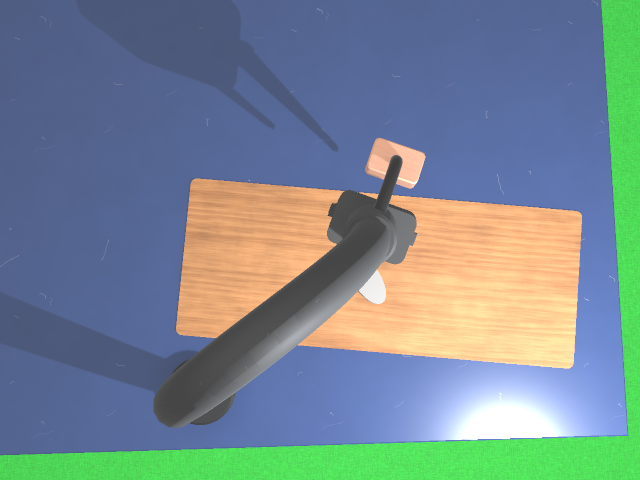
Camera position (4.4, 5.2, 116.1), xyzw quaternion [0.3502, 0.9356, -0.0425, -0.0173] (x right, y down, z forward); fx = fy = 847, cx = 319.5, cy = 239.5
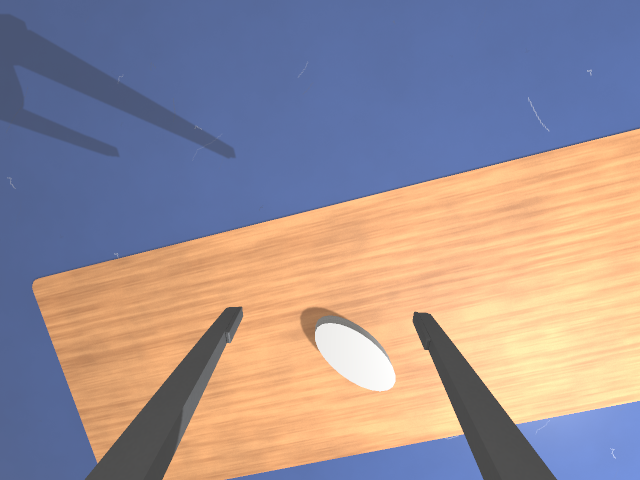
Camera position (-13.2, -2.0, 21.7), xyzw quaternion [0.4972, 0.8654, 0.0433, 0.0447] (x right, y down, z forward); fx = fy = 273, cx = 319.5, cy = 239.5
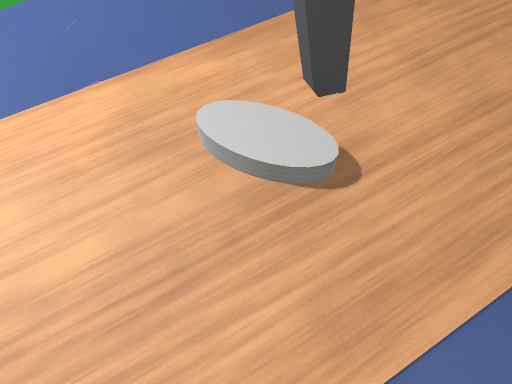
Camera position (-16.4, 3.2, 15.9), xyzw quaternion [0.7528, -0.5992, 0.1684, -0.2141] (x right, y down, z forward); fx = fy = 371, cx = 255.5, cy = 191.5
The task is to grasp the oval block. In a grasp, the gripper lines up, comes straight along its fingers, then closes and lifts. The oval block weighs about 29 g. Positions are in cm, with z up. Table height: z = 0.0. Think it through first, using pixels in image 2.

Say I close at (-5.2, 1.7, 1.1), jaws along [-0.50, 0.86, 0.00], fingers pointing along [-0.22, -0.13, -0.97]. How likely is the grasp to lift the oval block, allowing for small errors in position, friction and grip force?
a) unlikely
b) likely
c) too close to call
Open fingertips: (276, 319) and (361, 319)
Their height above the table: 1.1 cm
Way in: clear.
The fingers overlap it by 0.5 cm from their tips.
They only catch its edge, so the first finger pushes it aside.
Answer: a
